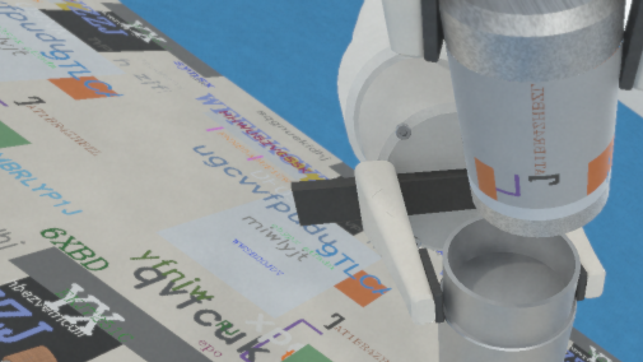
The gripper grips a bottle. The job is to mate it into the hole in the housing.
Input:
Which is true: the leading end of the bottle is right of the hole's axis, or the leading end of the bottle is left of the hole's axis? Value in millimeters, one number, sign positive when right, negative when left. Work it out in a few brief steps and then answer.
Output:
Leading end at (540, 193), hole at (512, 256)
Gap along the axis ≈ 23.8 mm
Pushed straight in, it lands at (529, 270)
Its miss has a component of 18.4 px right
Scale that way ≈ 3.9 px/mm
Offset = 18.4 / 3.9 = 4.7 mm
Answer: 4.7
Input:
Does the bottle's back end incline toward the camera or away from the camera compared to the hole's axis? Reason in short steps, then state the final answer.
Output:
If it were straight, the bottle would be seen about 54° from end-on
It's seen about 47° from end-on
Its back end leans 54 - 47 = 7° toward the camera, so its leading end points away from the camera
Answer: toward
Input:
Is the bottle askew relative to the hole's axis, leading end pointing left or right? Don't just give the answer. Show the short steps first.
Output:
Leading end at (540, 193)
30 mm back along its center line: (535, 65)
If it were straight, that would be at (560, 56)
The difference has a component of 23.6 px left
At about 5.56 px/mm, that's 23.6 / 5.56 = 4.2 mm
Its back end leans asin(4.2 / 30) = 8° that way, so its leading end points right
Answer: right
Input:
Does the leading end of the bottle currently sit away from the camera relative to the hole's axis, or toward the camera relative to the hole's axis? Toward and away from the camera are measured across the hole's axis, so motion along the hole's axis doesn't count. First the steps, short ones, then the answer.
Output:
Leading end at (540, 193), hole at (512, 256)
Gap along the axis ≈ 23.8 mm
Pushed straight in, it lands at (529, 270)
Its miss has a component of 11.6 px toward the camera
Scale that way ≈ 2.66 px/mm
Offset = 11.6 / 2.66 = 4.4 mm
Answer: toward
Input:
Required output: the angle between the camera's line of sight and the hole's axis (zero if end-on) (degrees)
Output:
48 degrees
